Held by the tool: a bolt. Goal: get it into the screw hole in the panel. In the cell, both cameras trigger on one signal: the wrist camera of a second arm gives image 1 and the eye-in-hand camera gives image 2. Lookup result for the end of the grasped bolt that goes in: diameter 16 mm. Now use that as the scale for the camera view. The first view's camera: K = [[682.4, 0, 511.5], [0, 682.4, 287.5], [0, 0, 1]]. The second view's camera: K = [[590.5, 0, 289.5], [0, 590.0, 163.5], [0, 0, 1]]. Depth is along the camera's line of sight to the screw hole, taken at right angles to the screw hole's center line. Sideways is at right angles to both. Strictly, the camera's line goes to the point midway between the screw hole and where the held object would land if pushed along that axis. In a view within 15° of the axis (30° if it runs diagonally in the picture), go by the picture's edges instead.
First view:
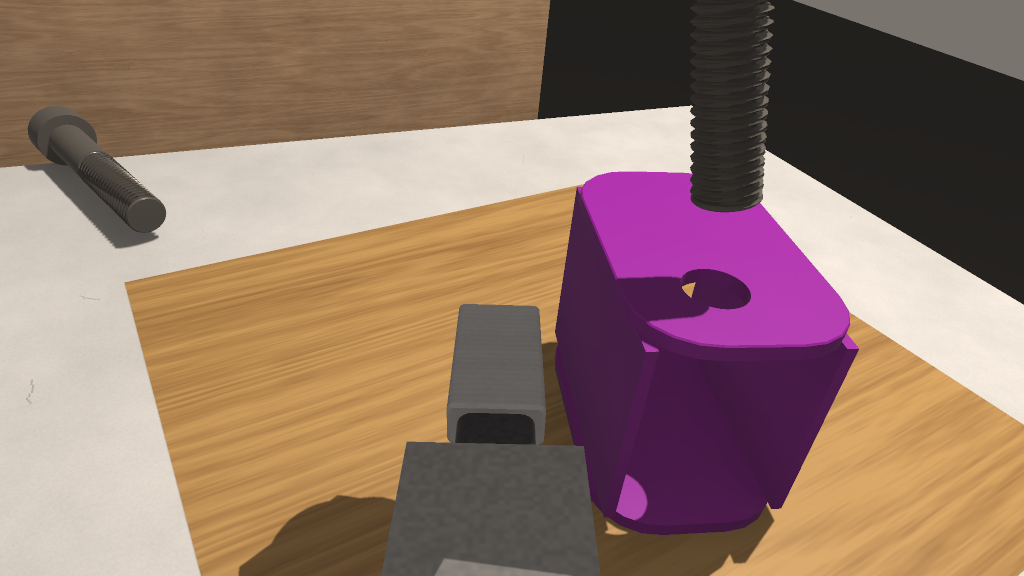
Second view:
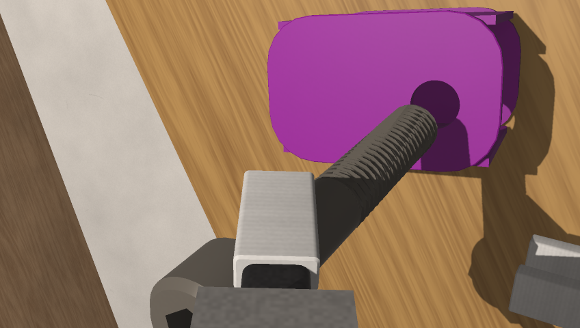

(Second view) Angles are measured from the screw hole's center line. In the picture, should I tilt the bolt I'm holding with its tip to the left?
Yes

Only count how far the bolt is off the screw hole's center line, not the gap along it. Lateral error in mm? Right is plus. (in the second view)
-1.2 mm

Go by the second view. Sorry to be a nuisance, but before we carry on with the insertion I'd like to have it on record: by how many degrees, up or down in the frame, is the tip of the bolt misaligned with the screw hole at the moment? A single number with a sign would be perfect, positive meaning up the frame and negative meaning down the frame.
+11°

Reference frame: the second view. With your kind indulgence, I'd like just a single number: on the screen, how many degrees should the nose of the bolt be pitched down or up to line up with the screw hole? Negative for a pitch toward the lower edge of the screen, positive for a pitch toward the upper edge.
-11°

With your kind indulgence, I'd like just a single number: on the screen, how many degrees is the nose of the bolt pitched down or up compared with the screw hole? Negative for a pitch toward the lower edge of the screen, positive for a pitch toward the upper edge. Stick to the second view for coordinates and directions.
+11°

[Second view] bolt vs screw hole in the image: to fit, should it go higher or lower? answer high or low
high
